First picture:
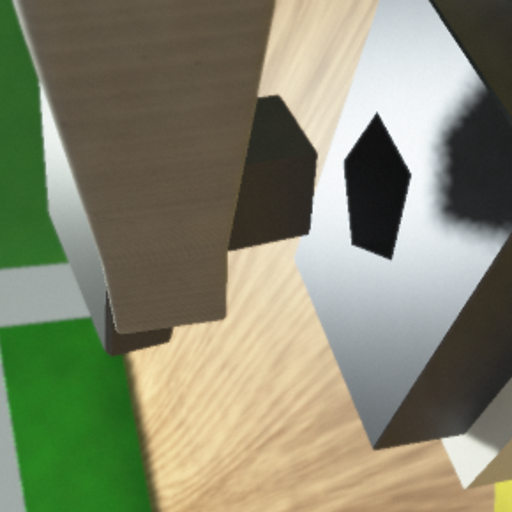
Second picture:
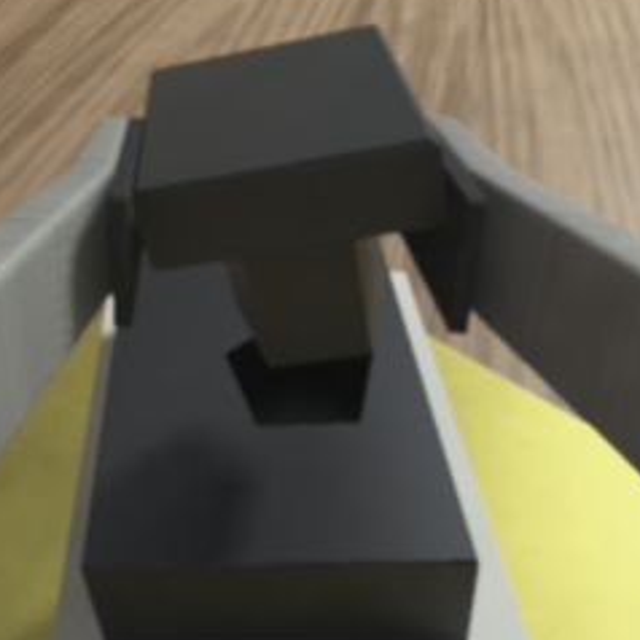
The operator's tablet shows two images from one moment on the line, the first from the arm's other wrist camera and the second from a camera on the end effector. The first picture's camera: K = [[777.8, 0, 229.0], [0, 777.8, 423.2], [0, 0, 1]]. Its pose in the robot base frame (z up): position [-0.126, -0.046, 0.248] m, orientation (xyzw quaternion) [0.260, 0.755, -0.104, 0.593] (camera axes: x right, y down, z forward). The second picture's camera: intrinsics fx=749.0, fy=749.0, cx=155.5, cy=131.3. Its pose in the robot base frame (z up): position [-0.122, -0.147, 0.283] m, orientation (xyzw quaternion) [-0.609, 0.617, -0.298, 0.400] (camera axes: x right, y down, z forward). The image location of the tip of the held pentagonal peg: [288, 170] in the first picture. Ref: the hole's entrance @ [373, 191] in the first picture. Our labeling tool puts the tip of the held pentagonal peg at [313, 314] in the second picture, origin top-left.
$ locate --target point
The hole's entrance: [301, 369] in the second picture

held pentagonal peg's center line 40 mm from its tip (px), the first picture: [91, 205]
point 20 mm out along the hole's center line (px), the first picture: [283, 198]
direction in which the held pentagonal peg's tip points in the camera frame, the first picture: [0.91, -0.26, 0.31]
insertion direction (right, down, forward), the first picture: [0.95, -0.15, 0.28]
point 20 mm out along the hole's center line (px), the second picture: [297, 292]
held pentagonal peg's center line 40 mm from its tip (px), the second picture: [272, 117]
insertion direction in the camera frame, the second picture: [0.13, 0.85, 0.50]
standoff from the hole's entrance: 19.6 mm
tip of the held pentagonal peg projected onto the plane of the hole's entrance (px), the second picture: [315, 391]
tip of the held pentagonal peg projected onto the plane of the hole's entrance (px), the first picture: [378, 164]
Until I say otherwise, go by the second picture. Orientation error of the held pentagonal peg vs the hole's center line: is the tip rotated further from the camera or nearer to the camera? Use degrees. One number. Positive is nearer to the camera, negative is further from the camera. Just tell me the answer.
1
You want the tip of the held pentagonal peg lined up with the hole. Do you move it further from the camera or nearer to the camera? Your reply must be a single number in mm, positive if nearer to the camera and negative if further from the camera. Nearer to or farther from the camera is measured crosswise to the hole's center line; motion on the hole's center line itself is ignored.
-5.1
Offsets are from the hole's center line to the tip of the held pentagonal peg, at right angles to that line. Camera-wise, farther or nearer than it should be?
Nearer
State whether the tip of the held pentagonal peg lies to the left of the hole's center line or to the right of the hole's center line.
right
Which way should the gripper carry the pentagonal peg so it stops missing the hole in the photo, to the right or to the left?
It should carry it to the left.
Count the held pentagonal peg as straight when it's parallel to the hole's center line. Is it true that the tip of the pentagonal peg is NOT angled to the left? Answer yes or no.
yes
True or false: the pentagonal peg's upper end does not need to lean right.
false
